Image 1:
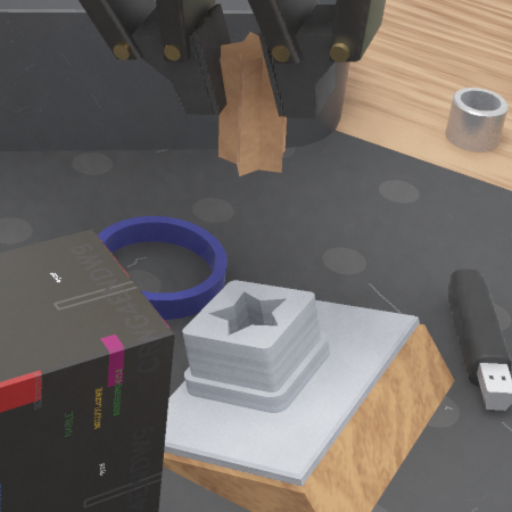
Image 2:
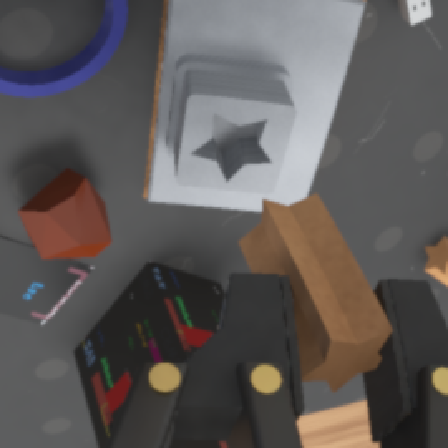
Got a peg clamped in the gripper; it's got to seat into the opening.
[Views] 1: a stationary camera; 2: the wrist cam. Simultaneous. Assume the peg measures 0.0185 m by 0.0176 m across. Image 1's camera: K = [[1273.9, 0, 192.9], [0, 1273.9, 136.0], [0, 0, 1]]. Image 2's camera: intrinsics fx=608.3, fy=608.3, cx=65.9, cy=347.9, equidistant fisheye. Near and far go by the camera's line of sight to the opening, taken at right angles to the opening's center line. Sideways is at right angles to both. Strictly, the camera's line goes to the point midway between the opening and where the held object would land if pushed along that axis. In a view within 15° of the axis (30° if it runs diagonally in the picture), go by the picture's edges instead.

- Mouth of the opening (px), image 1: (249, 312)
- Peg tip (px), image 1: (254, 159)
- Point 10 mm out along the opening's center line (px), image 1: (243, 281)
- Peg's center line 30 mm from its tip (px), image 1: (257, 59)
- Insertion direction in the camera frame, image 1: [0.17, 0.90, 0.39]
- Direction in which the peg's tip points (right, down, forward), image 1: [-0.01, 0.87, 0.50]
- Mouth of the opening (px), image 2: (234, 147)
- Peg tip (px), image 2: (283, 225)
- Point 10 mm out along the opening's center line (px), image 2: (239, 169)
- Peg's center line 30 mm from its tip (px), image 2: (341, 347)
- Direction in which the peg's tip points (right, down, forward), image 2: [-0.12, -0.80, 0.59]
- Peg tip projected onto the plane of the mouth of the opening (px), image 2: (253, 114)
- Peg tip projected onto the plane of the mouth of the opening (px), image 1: (276, 294)

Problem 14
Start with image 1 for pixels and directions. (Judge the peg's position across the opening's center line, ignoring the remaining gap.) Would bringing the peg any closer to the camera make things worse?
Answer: No

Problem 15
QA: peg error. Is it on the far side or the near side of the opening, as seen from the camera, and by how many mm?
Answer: Far side, 7.2 mm

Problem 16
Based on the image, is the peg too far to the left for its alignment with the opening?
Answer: No

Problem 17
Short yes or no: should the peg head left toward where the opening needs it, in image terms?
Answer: Yes

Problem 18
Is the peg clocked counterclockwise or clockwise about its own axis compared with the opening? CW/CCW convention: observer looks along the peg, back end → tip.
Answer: Counterclockwise

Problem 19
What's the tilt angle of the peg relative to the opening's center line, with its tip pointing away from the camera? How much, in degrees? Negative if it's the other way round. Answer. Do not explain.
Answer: 7

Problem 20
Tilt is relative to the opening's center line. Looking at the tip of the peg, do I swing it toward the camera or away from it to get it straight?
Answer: Toward

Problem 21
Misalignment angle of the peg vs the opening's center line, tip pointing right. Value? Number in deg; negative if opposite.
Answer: -10

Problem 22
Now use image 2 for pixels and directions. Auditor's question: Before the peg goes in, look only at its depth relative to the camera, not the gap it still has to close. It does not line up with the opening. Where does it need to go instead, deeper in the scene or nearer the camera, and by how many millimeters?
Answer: Deeper in the scene, 8.7 mm

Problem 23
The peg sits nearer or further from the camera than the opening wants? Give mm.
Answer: Nearer, 8.7 mm.
